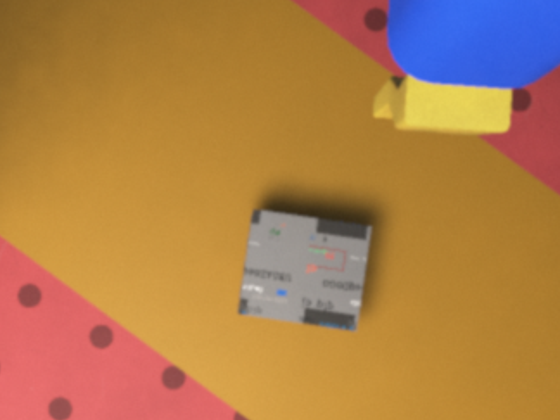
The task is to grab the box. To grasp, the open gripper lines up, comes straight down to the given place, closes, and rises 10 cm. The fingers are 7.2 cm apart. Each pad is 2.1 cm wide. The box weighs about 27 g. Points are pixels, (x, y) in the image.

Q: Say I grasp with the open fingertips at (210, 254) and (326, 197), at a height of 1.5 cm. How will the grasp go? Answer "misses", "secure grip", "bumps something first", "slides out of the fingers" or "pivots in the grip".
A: slides out of the fingers
